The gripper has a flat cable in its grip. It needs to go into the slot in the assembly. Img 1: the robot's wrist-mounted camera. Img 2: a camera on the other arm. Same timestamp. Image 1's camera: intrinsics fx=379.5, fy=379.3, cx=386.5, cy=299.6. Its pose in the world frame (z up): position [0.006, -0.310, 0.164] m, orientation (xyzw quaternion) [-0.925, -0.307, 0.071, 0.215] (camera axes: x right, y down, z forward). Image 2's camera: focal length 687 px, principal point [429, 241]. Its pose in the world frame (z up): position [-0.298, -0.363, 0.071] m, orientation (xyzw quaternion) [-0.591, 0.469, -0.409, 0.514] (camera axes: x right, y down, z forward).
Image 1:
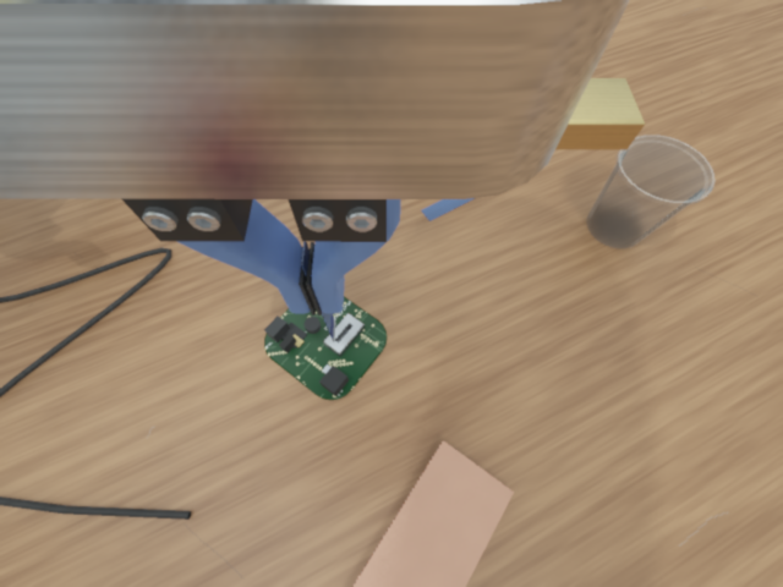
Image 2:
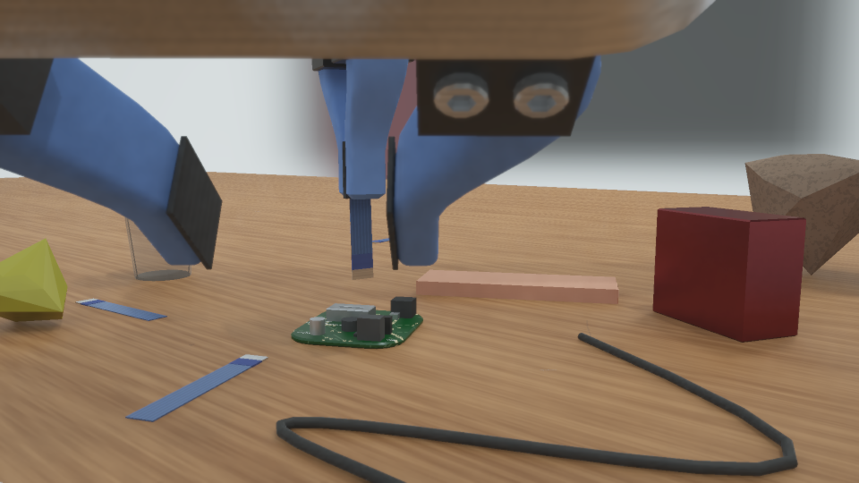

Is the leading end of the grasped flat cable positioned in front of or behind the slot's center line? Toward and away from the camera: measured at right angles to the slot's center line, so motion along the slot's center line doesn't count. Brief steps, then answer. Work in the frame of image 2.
Image 2: tip at [362, 278], slot at [351, 306]
Image 1: tip at [334, 332], slot at [343, 332]
Let g be the gap along the axis, d the offset away from image 2's camera, and s the offset to the right in image 2
s ≈ 4.8 mm
In image 2 it looks 10.9 mm out along the axis: 0.97 g + 0.23 d = 10.9
In image 1 it looks -3.7 mm across the axis (right is positive): 0.82 d - 0.57 s = -3.7
Solving: g = 11.5 mm, d = -1.2 mm
Final answer: In front
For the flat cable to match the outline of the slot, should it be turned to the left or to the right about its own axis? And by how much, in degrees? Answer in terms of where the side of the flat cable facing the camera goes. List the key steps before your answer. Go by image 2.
Across its tip, its midline runs from [352, 279] to [373, 277]
Matched to the slot, that would run from [352, 278] to [373, 279]
So it's rolled about 37° to the right
Final answer: Left, 37°
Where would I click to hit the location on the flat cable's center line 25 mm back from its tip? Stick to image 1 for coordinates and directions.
[323, 304]
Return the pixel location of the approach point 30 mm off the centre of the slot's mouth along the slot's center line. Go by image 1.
[335, 303]
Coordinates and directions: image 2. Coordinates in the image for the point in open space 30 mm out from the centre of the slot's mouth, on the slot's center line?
[349, 231]
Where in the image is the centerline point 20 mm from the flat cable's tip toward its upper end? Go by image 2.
[361, 228]
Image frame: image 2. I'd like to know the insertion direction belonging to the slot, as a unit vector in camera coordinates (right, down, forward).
[0.00, 0.99, 0.14]
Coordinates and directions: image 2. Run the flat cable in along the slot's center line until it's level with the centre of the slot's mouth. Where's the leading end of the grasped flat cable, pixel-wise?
[363, 307]
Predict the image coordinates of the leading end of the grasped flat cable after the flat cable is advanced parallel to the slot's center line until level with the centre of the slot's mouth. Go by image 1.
[337, 341]
